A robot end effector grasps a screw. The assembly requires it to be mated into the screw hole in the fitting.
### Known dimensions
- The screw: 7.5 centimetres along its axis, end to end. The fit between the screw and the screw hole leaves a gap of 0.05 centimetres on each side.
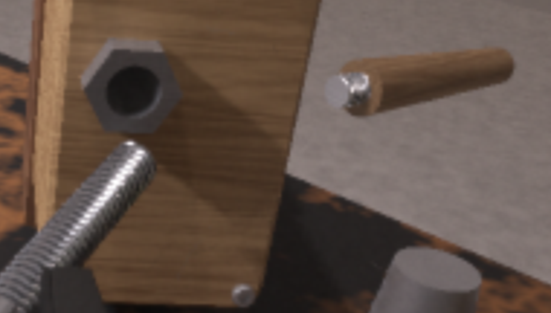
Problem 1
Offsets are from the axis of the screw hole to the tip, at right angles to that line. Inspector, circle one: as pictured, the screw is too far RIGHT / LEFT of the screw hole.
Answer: Left
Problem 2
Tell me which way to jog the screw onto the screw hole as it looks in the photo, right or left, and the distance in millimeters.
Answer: Right, 4.8 millimeters
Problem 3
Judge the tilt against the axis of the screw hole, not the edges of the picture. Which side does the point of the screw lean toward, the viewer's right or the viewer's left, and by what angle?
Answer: The viewer's right, 33°
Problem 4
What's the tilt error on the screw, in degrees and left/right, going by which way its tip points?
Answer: 33° right
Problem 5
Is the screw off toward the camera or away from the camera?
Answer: away from the camera
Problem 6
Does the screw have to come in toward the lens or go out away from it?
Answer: in
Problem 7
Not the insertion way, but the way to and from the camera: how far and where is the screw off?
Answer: 15.7 mm too far from the camera
